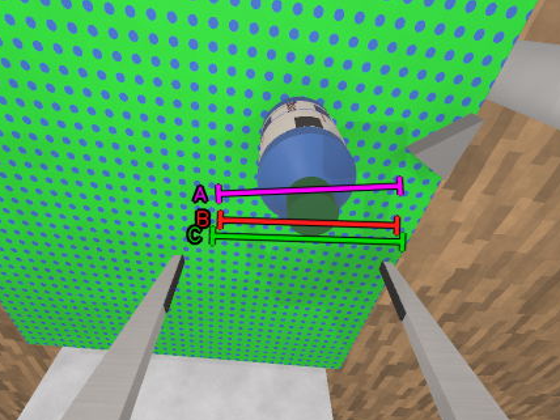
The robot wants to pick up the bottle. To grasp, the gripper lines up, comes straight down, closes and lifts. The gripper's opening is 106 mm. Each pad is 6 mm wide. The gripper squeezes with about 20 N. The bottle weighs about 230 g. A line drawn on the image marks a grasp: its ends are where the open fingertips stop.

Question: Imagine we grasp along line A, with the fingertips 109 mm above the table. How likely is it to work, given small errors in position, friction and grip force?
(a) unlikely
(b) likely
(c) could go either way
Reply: b
